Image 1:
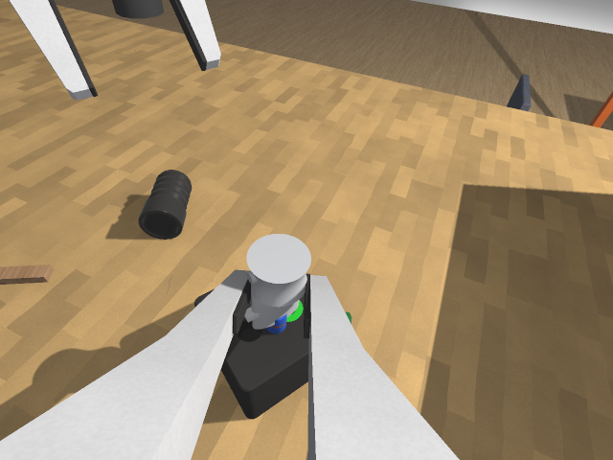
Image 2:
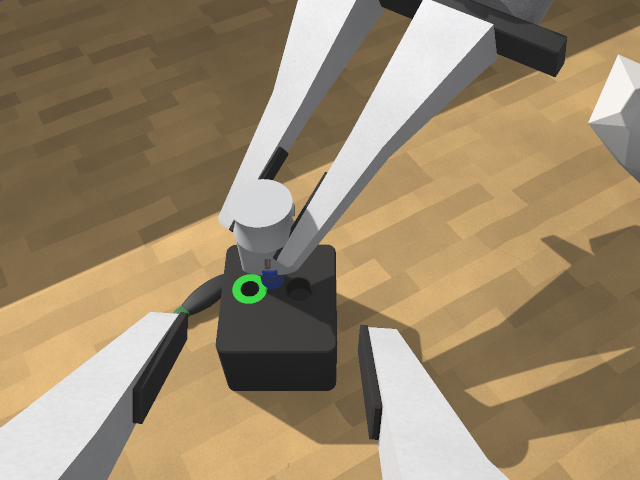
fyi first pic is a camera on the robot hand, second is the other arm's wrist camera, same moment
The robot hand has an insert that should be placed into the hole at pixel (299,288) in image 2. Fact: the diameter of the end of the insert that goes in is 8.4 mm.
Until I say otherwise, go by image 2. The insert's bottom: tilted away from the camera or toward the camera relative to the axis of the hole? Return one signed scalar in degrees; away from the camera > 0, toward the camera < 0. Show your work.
If it were straight, the insert would be seen about 34° from end-on
It's seen about 35° from end-on
Its rear end leans 35 - 34 = 1° away from the camera, so its bottom points toward the camera
Answer: -1

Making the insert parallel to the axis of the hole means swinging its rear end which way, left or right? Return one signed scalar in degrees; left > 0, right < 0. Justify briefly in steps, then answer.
Bottom at (272, 279)
30 mm back along its center line: (264, 226)
If it were straight, that would be at (266, 228)
The difference has a component of 1.9 px left
At about 3.1 px/mm, that's 1.9 / 3.1 = 0.6 mm
Its rear end leans asin(0.6 / 30) = 1° that way, so its bottom points right
Answer: -1

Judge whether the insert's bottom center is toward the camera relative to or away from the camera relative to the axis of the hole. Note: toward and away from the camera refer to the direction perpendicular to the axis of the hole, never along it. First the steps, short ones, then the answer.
Image 2: bottom at (272, 279), hole at (299, 288)
Image 1: bottom at (275, 324), hole at (249, 329)
Let g be the gap along the axis, d the offset away from image 2's camera, and s the offset to the right in image 2
s ≈ -9.2 mm
In image 2 it looks 3.9 mm out along the axis: 0.54 g + 0.84 d + 0.03 s = 3.9
In image 1 it looks 0.4 mm out along the axis: 0.48 g - 0.76 d - 0.43 s = 0.4
Solving: g = 0.2 mm, d = 4.8 mm
Answer: Away
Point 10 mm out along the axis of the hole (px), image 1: (248, 316)
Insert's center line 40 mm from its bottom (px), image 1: (279, 260)
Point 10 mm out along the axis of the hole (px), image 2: (298, 272)
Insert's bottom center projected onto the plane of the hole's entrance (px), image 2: (272, 280)
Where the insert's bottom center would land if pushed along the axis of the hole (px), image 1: (275, 324)

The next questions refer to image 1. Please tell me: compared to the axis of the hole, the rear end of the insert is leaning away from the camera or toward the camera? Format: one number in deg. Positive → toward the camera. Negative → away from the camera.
0
